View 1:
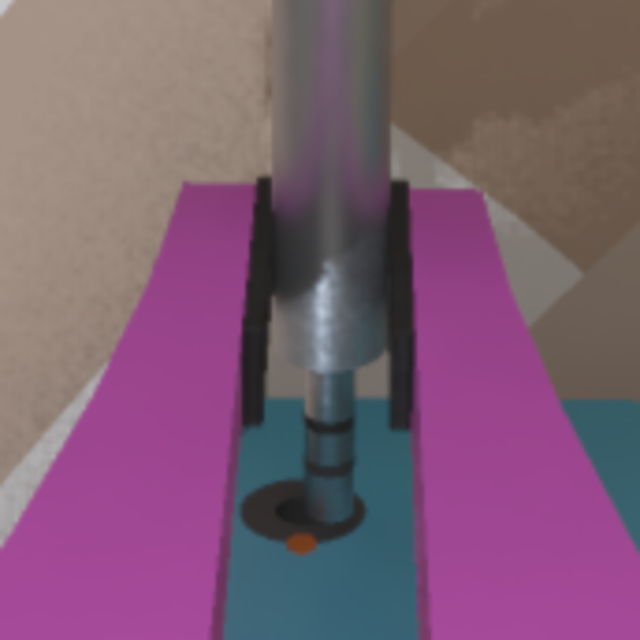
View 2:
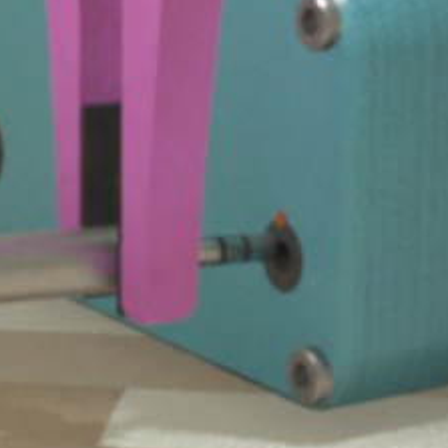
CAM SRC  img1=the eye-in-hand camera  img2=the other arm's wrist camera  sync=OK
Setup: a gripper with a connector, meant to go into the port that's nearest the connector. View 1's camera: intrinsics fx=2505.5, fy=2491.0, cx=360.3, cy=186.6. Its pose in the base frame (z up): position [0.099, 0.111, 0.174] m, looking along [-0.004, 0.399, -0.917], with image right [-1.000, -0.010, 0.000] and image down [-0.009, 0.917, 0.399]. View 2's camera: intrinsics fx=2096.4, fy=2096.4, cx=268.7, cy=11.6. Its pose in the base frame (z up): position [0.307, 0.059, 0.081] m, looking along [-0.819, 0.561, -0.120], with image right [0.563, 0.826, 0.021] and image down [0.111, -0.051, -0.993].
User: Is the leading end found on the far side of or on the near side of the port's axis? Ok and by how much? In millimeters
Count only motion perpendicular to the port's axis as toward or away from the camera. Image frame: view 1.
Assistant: Near side, 0.9 mm
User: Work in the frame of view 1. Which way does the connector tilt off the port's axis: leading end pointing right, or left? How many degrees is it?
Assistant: 0 degrees
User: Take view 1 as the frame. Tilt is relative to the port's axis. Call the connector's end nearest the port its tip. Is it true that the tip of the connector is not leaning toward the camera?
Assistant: Yes
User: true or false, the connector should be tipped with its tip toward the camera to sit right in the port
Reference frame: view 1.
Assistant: true
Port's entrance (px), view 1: [302, 510]
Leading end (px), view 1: [328, 515]
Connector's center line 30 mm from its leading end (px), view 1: [331, 130]
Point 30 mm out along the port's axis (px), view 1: [303, 119]
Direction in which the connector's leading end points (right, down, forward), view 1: [-0.01, 0.90, 0.44]
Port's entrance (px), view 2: [281, 256]
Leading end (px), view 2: [272, 246]
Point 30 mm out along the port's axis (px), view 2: [65, 286]
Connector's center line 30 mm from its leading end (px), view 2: [56, 264]
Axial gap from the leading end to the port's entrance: 0.2 mm
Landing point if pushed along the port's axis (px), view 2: [273, 246]
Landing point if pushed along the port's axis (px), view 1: [328, 517]
